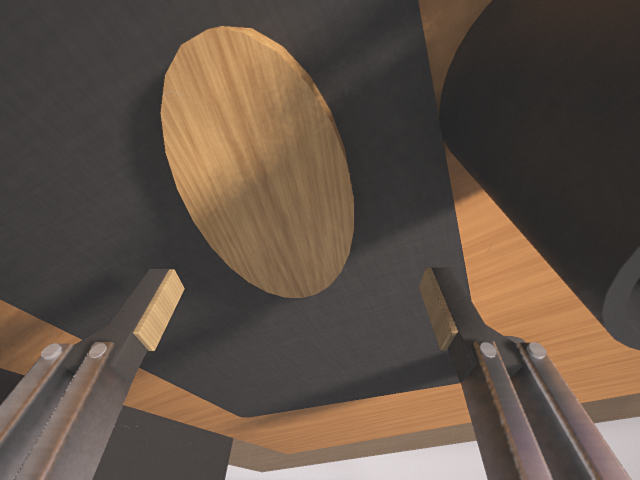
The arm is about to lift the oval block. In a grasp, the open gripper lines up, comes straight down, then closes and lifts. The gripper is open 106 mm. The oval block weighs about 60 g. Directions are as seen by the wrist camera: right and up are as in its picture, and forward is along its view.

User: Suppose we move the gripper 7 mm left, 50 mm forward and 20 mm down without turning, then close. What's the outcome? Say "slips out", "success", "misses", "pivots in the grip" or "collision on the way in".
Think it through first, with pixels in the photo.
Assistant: Open fingertips: (211, 299) and (380, 298)
Their height above the table: 7 mm
Way in: clear.
Between the pads: nothing. They close 4 mm to the side of it.
Answer: misses
